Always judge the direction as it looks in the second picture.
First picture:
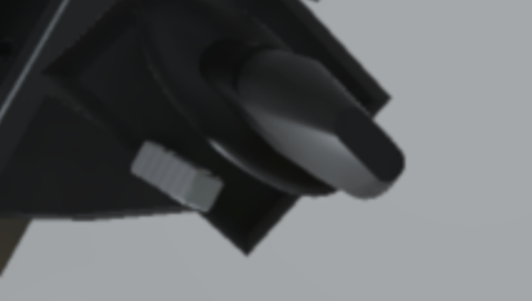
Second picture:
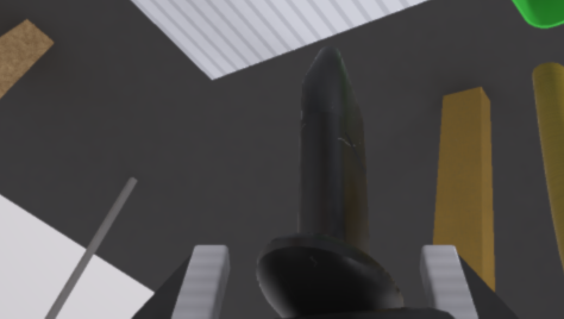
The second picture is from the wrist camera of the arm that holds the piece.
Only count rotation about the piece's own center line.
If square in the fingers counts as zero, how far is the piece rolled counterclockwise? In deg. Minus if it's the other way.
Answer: 16.8
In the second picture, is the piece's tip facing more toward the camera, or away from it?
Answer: Away
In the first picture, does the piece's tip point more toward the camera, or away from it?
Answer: Toward
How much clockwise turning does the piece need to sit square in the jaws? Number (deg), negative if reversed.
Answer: 16.8
